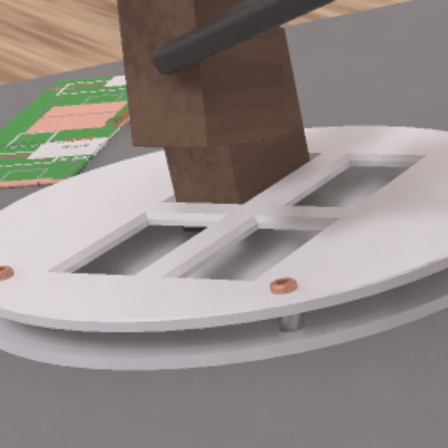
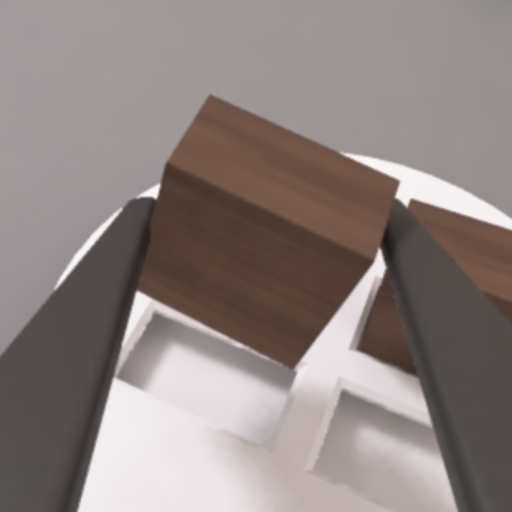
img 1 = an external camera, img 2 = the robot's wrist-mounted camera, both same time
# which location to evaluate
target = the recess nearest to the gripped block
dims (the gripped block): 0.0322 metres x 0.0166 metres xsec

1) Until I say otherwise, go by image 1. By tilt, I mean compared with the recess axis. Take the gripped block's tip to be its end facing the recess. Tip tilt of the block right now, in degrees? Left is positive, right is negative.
+7°
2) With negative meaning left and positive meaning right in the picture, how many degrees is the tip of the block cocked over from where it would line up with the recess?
-7°
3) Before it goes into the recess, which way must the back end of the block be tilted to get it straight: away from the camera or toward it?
The back end must be tilted 11° toward the camera.
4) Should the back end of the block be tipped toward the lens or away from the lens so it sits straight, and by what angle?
Toward the lens, 11°
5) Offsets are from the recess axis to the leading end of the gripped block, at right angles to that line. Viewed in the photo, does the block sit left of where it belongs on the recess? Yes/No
Yes
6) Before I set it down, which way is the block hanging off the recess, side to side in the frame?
Left
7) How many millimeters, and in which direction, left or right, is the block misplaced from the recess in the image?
3 mm, left
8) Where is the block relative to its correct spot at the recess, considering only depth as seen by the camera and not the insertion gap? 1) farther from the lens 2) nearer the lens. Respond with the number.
1
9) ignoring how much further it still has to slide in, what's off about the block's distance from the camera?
it's too far
